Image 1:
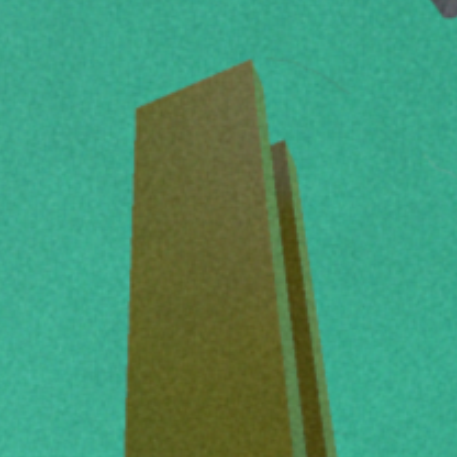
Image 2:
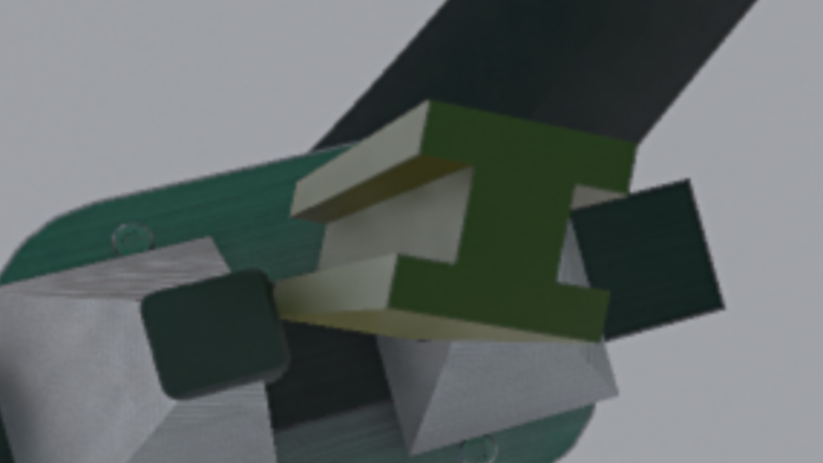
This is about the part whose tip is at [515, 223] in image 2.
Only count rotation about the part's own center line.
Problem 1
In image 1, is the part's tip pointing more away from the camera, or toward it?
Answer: away

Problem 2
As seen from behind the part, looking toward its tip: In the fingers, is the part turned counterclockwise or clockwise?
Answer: counterclockwise

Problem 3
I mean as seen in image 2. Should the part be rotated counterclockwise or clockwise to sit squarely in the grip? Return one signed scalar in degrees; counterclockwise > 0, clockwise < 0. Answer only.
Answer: 26
